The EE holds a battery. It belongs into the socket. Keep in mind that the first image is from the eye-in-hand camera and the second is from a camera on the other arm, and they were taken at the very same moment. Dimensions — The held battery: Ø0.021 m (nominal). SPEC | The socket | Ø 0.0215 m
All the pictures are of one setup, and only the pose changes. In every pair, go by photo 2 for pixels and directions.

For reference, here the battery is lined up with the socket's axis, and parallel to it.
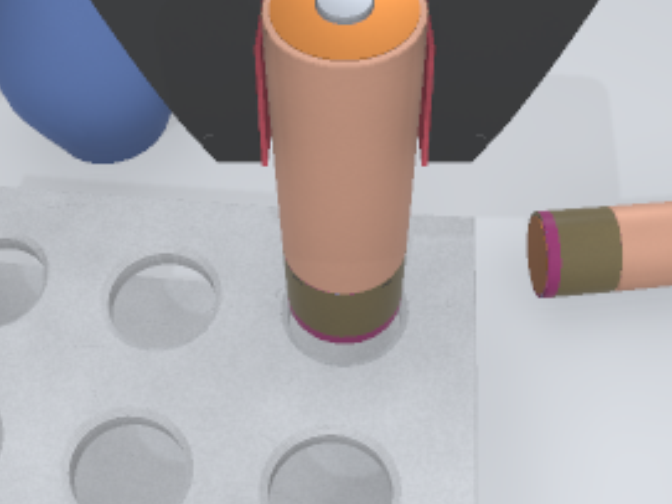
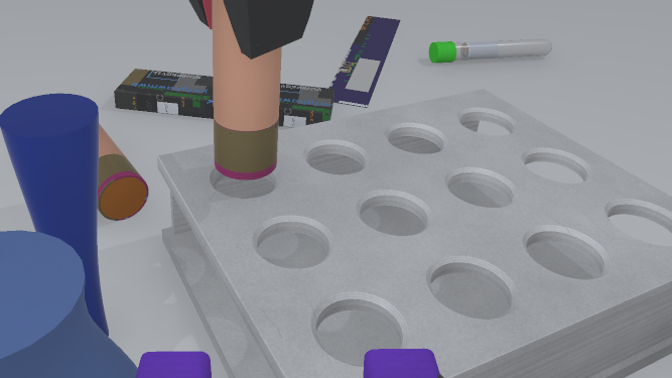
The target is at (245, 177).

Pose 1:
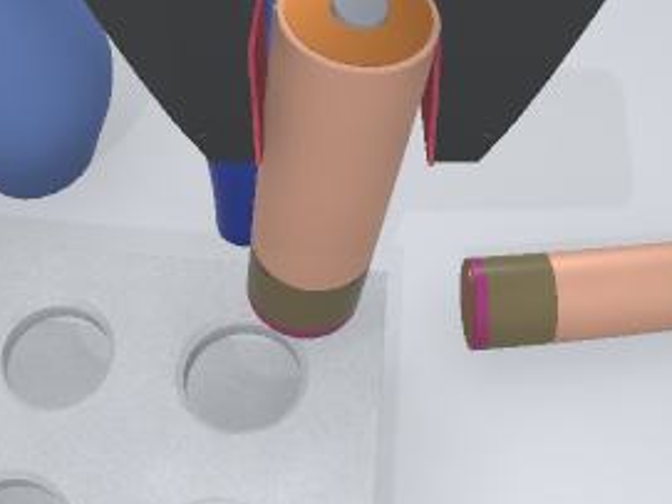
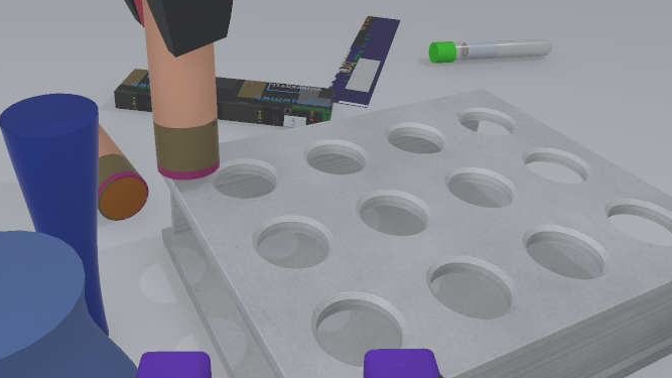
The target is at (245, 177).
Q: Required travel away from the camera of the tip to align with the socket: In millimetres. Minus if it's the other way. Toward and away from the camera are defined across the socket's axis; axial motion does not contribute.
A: -3
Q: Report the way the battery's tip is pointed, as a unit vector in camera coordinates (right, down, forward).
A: [0.01, 0.94, 0.35]

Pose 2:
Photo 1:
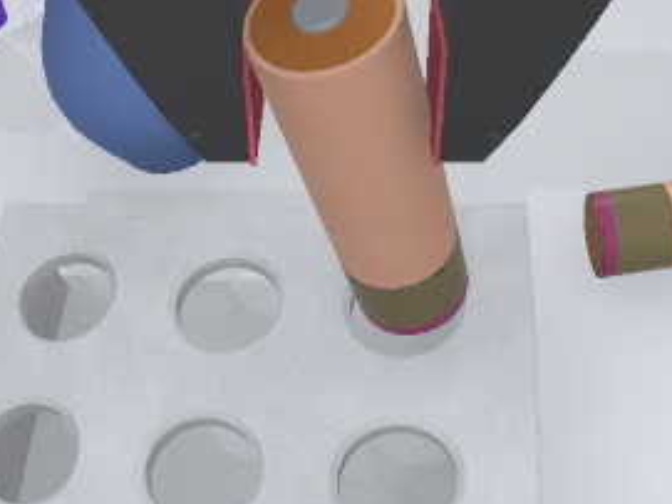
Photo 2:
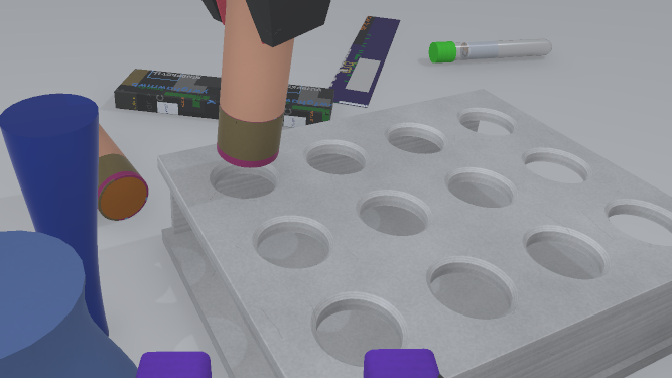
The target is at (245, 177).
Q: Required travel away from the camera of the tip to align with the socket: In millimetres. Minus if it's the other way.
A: -3
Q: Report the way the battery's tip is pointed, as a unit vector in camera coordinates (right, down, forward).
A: [-0.11, 0.83, 0.55]
